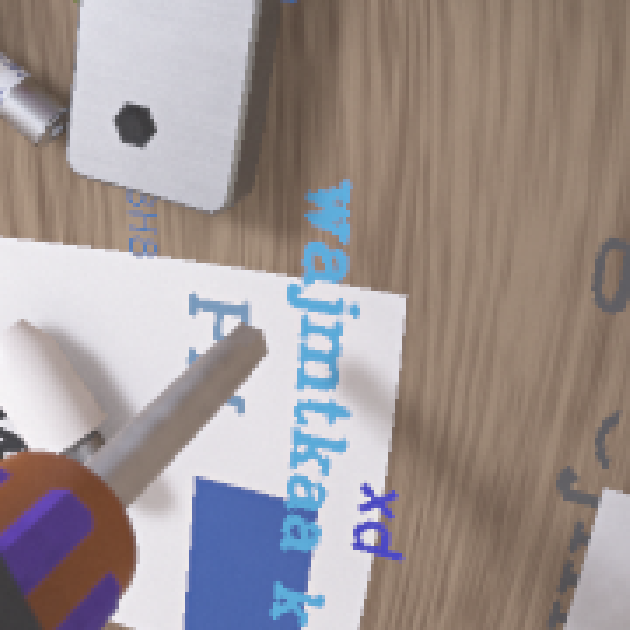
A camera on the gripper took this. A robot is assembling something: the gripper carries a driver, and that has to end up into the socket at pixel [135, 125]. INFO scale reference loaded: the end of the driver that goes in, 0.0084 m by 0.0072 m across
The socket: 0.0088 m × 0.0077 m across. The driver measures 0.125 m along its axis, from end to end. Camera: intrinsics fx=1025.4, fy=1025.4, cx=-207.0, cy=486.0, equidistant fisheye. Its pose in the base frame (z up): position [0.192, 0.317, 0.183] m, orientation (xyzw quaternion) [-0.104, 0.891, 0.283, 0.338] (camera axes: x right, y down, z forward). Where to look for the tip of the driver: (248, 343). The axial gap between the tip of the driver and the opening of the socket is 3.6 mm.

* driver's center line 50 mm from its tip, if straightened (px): (131, 462)
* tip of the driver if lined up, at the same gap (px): (127, 128)

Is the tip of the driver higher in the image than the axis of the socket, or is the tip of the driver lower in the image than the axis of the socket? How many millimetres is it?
lower, 31.5 mm

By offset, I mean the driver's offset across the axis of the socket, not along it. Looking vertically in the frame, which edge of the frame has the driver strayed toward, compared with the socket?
The bottom edge

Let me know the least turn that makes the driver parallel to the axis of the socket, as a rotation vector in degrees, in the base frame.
[0, 0, 0]
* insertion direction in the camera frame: [0.66, -0.43, 0.61]

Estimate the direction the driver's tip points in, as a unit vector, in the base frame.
[0.00, 0.01, -1.00]
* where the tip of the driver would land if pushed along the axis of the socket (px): (254, 336)

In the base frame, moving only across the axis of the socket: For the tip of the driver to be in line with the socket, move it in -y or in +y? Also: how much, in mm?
-y, 31.7 mm
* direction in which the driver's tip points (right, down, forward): [0.66, -0.43, 0.61]
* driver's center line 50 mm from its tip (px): (131, 460)
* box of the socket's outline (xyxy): [114, 102, 156, 147]

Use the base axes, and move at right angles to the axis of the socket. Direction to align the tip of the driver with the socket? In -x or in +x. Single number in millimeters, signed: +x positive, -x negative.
28.9

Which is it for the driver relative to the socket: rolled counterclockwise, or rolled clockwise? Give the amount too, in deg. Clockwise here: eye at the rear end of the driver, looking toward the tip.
clockwise, 2.4 degrees

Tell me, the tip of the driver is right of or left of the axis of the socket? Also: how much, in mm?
right, 29.2 mm

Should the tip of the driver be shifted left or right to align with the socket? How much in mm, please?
left, 29.2 mm

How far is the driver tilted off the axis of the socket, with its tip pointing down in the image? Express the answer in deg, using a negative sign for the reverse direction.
0.3

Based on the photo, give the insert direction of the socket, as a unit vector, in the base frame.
[0.00, 0.00, -1.00]
